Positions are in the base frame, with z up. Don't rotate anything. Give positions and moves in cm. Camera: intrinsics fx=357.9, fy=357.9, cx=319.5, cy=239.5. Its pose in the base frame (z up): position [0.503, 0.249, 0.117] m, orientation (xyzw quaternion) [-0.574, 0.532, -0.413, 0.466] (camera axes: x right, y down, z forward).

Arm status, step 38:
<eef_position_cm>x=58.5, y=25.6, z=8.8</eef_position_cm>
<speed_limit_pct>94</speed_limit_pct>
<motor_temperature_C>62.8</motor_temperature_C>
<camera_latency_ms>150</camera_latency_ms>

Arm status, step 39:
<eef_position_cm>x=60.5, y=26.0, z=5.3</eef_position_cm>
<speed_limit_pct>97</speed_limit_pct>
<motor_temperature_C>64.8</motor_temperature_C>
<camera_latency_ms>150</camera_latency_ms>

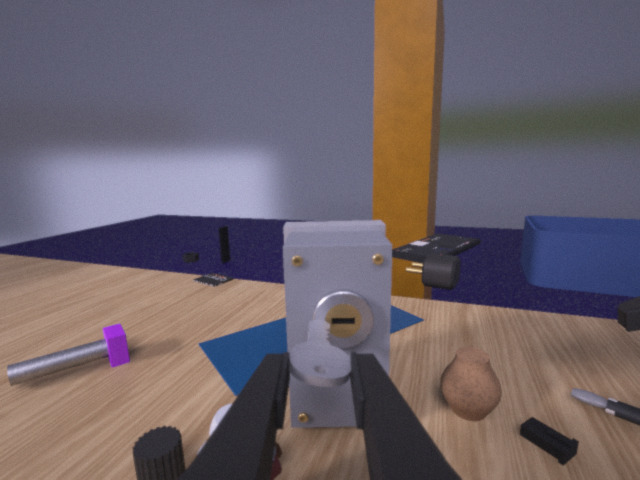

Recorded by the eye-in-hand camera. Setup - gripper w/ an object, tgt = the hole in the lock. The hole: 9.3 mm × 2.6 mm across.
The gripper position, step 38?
x=58.5, y=25.6, z=8.8
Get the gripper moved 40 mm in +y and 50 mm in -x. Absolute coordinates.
x=55.5, y=30.0, z=5.3
